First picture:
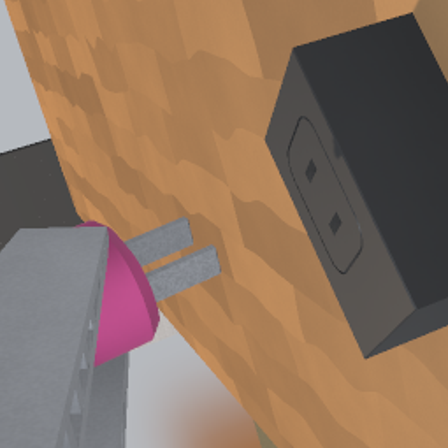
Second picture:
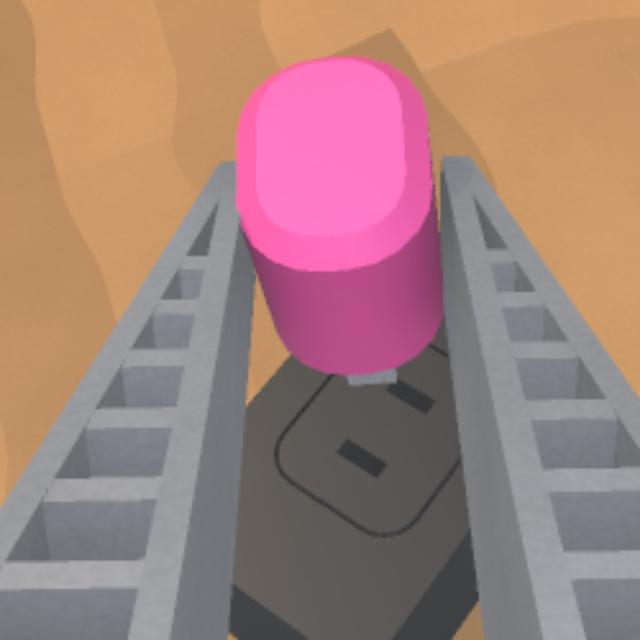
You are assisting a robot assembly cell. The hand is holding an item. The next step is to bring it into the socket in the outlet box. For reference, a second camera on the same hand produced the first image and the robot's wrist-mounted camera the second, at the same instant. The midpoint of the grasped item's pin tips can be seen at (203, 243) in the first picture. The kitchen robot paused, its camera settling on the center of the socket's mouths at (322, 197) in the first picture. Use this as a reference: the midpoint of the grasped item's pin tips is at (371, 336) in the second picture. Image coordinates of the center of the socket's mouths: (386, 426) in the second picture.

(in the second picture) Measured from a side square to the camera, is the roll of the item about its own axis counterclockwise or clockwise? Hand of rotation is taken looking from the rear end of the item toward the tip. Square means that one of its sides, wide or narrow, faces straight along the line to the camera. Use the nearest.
clockwise
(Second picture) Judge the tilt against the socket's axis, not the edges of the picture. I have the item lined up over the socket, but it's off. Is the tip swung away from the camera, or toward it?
Away from the camera.
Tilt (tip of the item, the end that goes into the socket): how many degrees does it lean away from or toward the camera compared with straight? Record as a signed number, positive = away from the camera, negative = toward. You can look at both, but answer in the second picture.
5.3°
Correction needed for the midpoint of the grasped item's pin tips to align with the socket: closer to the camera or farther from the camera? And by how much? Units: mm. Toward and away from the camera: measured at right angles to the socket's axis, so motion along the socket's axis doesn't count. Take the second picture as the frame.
1 mm farther
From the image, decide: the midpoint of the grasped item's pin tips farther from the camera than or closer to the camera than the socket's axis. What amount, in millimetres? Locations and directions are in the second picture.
1 mm closer
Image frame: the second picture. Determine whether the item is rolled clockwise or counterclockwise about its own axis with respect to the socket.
counterclockwise
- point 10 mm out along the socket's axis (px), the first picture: (279, 212)
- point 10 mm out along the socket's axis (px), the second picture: (381, 393)
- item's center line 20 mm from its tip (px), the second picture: (355, 263)
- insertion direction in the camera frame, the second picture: [0.10, 0.63, 0.77]
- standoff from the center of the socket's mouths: 28 mm
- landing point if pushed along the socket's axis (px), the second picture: (385, 434)
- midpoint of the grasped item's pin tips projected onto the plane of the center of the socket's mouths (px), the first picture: (325, 200)
